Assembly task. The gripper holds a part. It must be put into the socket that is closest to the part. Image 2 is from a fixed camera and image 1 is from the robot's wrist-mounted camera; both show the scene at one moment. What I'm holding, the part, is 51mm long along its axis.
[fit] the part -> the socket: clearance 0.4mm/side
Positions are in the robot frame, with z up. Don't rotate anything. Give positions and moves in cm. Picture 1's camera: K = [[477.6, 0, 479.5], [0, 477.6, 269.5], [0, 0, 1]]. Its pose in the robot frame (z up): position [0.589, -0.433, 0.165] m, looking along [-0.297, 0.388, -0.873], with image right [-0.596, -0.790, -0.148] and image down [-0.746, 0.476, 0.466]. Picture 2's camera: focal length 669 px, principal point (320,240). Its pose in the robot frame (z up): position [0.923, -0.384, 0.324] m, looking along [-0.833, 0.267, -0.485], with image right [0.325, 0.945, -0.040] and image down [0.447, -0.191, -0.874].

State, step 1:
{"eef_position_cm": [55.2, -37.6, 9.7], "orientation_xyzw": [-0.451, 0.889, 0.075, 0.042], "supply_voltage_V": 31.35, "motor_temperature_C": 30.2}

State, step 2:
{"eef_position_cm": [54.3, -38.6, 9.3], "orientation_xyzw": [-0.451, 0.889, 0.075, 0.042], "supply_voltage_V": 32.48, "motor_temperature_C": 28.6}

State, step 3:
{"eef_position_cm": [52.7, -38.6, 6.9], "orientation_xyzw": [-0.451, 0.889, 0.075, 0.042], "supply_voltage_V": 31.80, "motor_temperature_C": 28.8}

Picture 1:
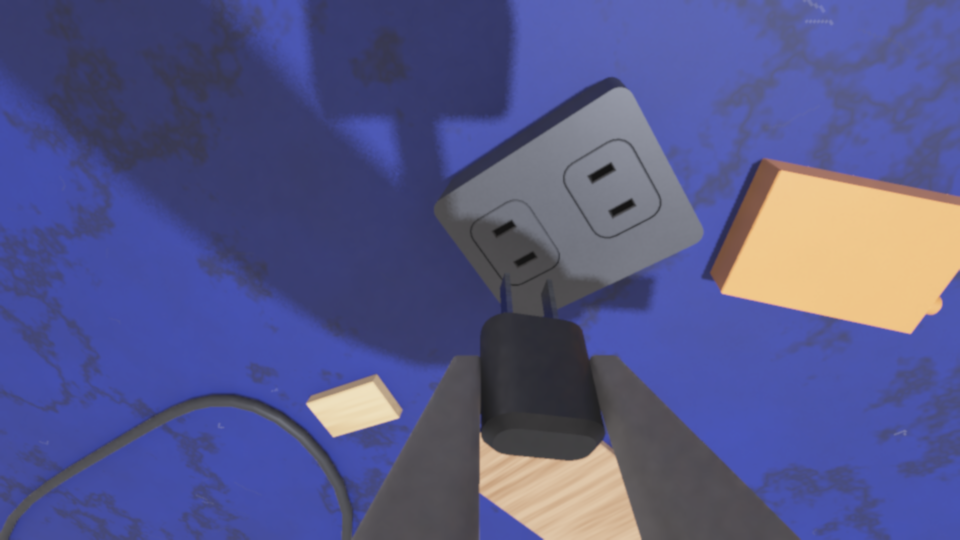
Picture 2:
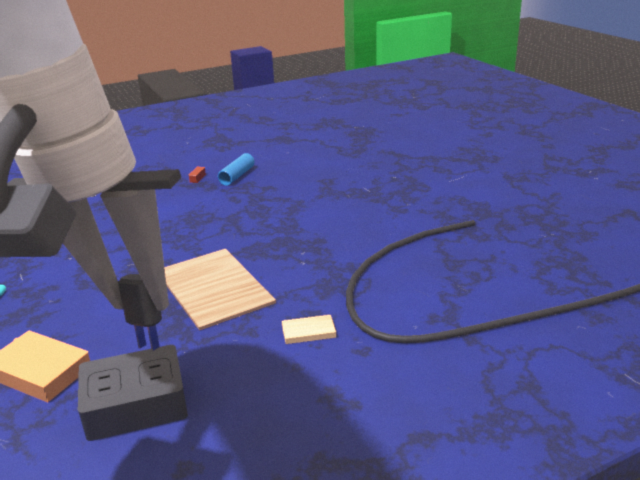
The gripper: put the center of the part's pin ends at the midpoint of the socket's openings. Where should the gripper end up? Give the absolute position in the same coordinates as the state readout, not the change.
[53.4, -38.5, 5.3]
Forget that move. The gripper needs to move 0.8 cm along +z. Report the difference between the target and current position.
[0.0, 0.0, 0.8]
